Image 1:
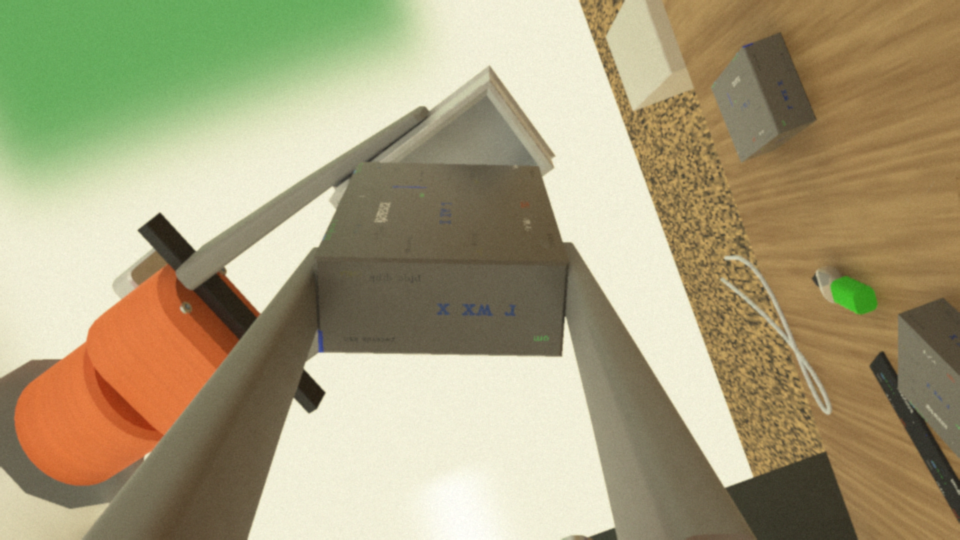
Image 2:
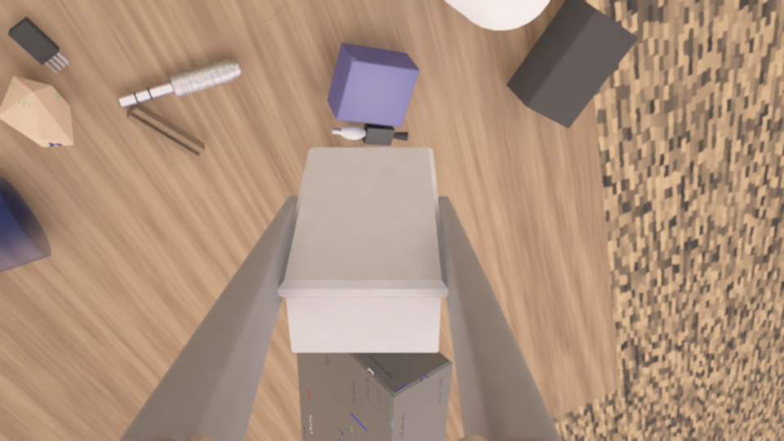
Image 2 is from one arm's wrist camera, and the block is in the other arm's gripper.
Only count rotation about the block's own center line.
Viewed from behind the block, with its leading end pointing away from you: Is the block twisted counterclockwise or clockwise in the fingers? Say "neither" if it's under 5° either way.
neither
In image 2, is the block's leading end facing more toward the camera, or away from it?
Toward
